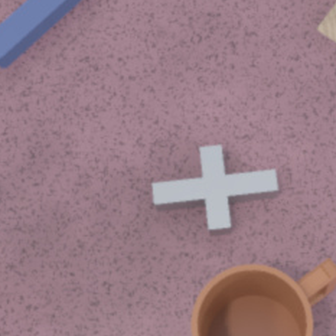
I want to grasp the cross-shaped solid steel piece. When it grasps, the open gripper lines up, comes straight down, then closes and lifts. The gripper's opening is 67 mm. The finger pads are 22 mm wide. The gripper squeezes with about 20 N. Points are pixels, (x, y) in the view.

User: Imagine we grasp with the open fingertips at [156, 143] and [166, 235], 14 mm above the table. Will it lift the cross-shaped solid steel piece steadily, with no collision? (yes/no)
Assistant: yes
